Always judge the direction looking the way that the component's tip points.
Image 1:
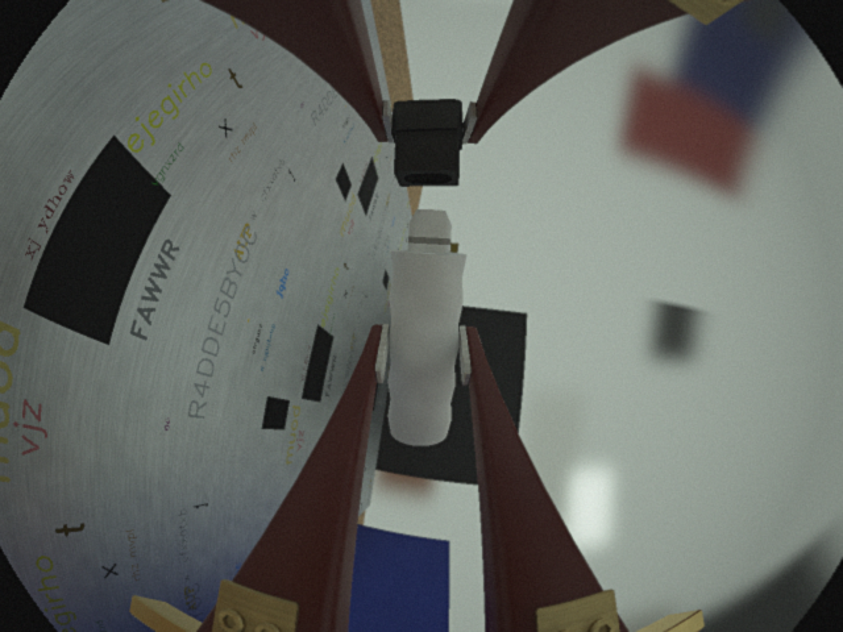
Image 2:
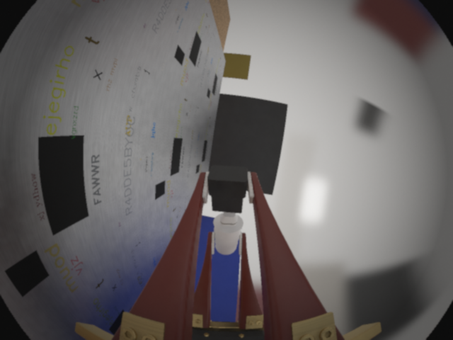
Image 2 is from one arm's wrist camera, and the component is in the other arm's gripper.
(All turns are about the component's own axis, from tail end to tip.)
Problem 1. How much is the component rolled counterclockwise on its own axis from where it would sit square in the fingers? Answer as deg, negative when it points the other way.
0
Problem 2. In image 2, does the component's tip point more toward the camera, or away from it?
toward
